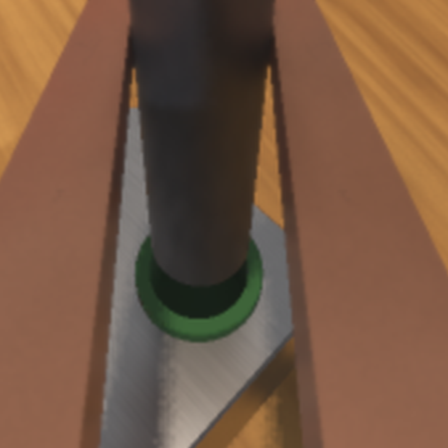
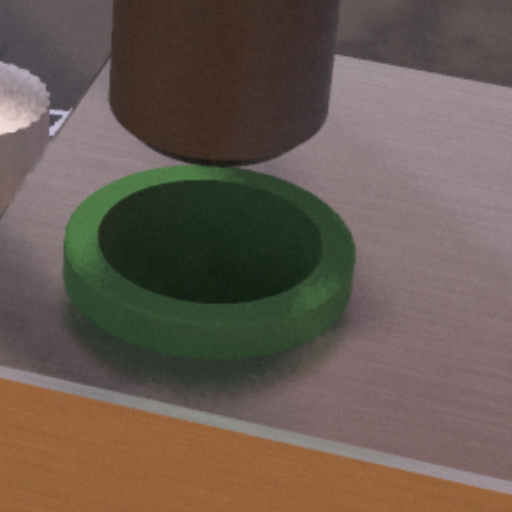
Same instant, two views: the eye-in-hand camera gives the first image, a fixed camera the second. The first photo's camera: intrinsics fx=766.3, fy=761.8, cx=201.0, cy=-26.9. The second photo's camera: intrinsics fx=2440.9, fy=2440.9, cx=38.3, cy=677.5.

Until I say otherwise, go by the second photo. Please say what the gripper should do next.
It's lined up and straight, so slide it straight in.

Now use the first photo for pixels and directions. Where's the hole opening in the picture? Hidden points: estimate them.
(198, 268)

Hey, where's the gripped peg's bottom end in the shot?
(200, 241)

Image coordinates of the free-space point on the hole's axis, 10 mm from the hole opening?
(198, 249)

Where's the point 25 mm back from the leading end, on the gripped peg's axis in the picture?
(200, 181)

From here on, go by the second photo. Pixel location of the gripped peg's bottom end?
(216, 120)

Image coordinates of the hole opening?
(210, 239)

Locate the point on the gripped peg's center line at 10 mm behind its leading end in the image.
(224, 25)

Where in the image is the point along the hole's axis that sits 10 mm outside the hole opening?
(217, 152)

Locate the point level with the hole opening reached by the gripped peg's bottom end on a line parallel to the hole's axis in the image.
(207, 240)

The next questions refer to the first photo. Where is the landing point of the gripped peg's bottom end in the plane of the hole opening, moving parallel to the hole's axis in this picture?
(200, 268)
